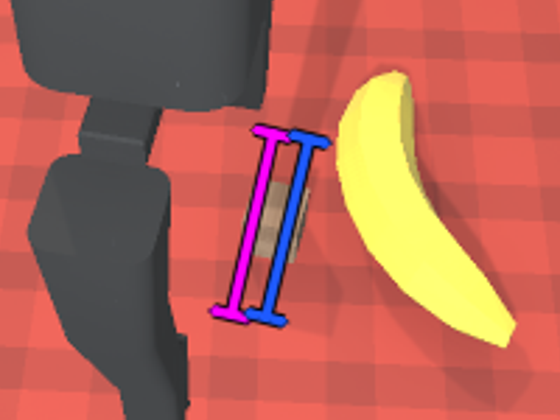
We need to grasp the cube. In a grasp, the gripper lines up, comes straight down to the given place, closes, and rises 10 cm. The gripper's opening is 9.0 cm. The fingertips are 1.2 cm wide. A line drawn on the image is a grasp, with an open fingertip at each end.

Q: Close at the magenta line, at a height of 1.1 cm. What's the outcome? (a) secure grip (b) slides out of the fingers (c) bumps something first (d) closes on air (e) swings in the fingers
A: a
